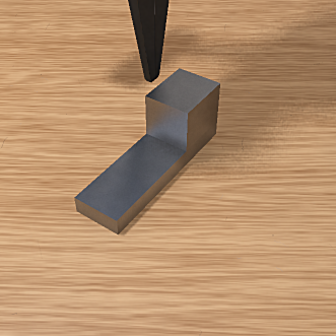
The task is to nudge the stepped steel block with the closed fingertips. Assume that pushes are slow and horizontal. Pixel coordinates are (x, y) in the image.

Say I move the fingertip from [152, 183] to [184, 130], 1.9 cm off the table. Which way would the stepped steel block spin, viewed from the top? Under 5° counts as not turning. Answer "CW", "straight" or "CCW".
CCW
